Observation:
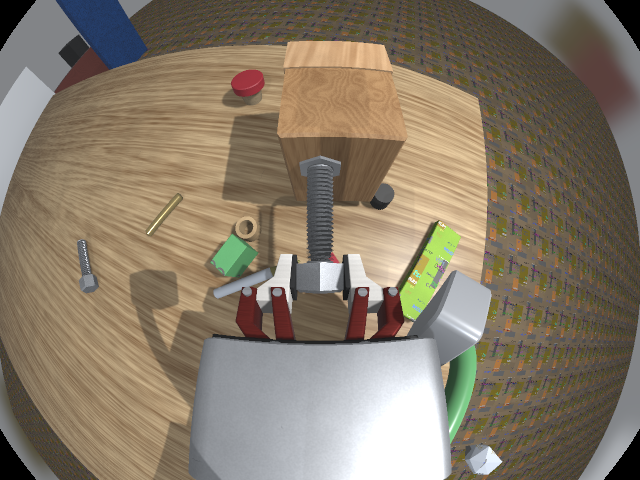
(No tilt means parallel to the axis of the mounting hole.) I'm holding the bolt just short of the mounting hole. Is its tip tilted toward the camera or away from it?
Toward the camera.
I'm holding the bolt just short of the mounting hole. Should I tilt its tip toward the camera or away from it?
Away from the camera.
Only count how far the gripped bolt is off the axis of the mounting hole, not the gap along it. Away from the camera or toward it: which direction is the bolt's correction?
Away from the camera.
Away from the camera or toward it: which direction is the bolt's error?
Toward the camera.
